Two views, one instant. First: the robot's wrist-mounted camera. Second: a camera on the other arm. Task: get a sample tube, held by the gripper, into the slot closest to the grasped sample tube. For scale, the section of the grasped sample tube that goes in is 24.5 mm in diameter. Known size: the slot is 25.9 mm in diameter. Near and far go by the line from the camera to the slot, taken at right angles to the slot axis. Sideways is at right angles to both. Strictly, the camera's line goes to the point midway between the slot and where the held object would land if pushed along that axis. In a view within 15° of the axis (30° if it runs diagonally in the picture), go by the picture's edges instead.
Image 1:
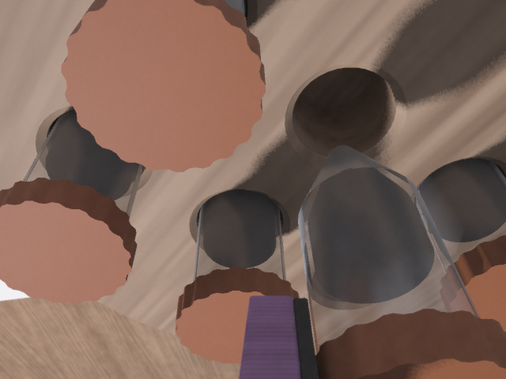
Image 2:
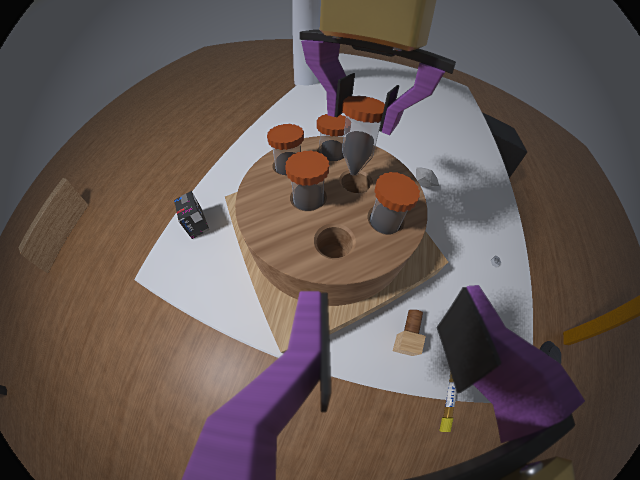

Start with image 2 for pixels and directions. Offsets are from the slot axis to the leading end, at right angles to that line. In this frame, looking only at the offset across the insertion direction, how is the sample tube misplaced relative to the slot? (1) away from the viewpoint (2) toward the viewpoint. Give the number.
2
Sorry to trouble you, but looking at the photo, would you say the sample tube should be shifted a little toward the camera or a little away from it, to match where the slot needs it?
away
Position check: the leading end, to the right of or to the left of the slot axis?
left
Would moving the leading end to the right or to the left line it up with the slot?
right
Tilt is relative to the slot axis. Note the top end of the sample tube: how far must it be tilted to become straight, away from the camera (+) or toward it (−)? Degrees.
-2.2°
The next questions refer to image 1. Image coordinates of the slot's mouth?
(345, 119)
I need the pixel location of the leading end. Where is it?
(341, 156)
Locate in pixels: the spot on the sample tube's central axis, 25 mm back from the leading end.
(362, 227)
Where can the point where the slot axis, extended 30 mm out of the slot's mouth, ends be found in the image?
(370, 199)
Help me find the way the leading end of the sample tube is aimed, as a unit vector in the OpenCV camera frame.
[-0.02, -0.61, 0.79]
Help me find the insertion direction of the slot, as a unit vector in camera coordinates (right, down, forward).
[-0.02, -0.64, 0.77]
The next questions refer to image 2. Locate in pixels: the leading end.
(353, 173)
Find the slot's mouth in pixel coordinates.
(356, 180)
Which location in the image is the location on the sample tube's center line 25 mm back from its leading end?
(358, 148)
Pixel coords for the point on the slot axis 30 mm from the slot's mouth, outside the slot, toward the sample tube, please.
(361, 153)
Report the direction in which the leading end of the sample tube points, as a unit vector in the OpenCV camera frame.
[-0.05, 0.55, 0.83]
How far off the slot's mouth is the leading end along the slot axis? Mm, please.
10.5 mm
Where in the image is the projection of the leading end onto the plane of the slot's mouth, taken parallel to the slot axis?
(352, 182)
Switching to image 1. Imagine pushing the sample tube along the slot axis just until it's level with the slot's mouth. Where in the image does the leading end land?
(334, 131)
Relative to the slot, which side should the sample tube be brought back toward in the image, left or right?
Right
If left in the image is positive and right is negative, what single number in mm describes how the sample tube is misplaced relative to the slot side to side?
+3.3 mm
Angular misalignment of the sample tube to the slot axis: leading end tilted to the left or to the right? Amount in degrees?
left, 0.8 deg
